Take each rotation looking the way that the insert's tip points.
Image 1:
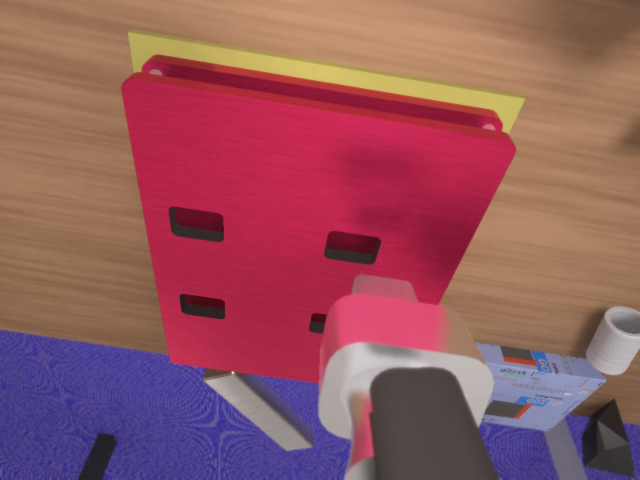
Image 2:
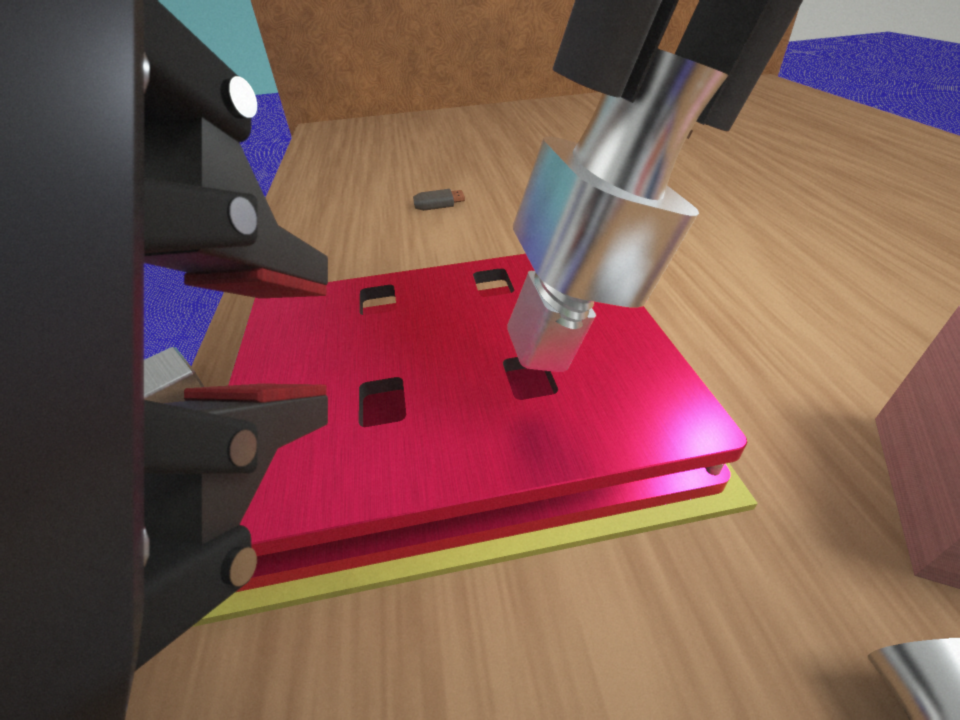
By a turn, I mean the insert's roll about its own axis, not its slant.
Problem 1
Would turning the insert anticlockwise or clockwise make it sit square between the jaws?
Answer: anticlockwise

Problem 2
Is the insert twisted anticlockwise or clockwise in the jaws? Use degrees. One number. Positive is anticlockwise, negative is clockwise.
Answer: -10.3
